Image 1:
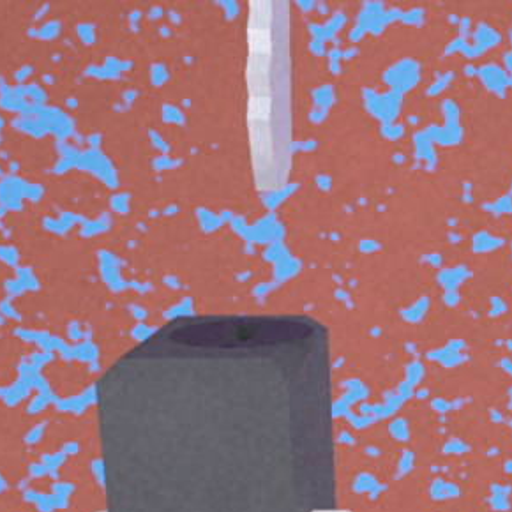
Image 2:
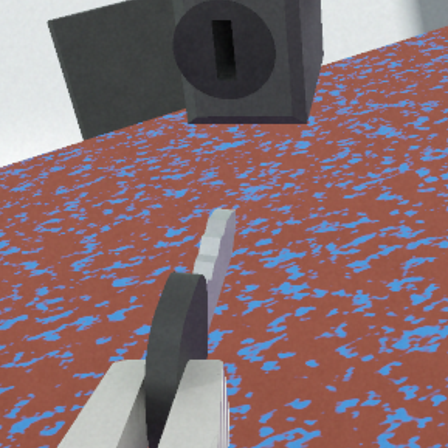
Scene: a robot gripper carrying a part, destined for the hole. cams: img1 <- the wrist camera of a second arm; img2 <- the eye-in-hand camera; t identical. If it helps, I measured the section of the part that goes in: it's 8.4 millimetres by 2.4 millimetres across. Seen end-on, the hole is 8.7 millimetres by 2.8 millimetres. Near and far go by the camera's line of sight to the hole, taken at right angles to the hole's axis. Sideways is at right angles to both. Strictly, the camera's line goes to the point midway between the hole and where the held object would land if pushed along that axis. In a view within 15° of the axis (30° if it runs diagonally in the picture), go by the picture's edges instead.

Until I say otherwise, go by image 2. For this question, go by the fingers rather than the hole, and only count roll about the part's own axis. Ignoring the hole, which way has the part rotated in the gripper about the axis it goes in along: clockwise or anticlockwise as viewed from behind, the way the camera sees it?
clockwise
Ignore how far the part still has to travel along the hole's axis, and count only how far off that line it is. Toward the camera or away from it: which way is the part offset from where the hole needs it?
Away
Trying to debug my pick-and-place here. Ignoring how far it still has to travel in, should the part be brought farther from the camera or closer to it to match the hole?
Closer
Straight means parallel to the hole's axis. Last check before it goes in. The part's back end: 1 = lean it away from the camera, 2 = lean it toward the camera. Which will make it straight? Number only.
2
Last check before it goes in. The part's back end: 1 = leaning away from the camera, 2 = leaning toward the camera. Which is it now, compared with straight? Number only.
1
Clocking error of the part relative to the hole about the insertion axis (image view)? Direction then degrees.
CW 6 deg
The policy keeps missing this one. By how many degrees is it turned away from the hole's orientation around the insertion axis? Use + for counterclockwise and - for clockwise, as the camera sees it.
-6°
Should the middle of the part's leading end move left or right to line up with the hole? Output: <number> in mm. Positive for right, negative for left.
-8.6
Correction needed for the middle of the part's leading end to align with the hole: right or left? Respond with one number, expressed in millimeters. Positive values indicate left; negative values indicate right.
8.6
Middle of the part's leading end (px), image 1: (270, 190)
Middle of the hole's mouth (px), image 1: (242, 332)
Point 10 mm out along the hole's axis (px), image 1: (235, 231)
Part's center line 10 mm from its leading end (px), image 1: (268, 97)
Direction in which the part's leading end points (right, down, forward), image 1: [-0.02, 0.97, 0.23]
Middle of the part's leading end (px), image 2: (226, 217)
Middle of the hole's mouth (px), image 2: (224, 50)
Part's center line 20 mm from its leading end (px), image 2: (200, 296)
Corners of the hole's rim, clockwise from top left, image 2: (211, 19), (231, 19), (237, 80), (217, 80)
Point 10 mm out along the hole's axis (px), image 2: (213, 74)
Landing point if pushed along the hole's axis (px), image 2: (238, 181)
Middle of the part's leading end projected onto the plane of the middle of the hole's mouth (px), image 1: (276, 298)
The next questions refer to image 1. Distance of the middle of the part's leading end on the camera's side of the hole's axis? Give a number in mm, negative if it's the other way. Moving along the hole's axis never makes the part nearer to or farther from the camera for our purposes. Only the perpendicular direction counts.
-19.6
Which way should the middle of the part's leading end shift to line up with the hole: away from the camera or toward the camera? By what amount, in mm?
19.6 mm toward
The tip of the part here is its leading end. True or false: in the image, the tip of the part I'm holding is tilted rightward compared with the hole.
False
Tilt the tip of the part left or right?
Right
